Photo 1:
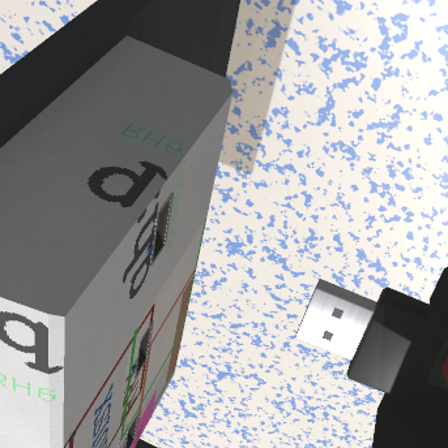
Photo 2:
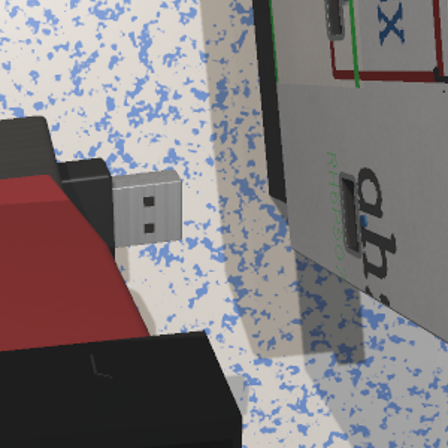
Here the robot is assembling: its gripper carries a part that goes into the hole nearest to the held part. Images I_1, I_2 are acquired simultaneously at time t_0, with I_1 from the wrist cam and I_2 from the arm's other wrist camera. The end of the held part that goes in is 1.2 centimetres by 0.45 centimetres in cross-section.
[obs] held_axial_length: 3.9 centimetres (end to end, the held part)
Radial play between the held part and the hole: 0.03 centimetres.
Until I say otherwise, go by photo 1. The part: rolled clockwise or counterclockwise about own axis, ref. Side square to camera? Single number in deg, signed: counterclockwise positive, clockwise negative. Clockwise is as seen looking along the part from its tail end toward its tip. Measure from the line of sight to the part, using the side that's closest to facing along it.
28
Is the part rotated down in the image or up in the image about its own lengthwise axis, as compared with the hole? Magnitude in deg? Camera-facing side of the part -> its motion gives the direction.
up, 20°
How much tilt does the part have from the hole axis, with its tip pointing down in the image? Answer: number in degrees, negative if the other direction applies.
-1
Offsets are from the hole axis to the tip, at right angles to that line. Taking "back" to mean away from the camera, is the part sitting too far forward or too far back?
too far back
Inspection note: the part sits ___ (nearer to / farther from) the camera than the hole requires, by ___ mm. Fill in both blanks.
Farther from, 3.5 mm
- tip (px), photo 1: [307, 308]
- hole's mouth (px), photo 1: [161, 229]
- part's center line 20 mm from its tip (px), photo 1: [402, 346]
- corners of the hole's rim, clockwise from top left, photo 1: [171, 196], [163, 244], [152, 262], [159, 213]
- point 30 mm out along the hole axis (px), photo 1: [318, 289]
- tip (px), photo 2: [178, 204]
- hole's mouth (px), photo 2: [350, 214]
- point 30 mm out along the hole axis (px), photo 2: [176, 234]
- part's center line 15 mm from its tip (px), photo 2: [92, 214]
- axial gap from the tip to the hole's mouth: 29.2 mm
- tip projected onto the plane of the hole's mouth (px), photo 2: [349, 185]
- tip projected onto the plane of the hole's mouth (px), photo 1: [157, 251]
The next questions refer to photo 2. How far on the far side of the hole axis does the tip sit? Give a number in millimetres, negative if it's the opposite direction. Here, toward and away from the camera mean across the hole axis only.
-1.7
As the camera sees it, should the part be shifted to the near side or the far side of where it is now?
the far side
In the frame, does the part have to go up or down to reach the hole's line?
It has to go down in the frame.
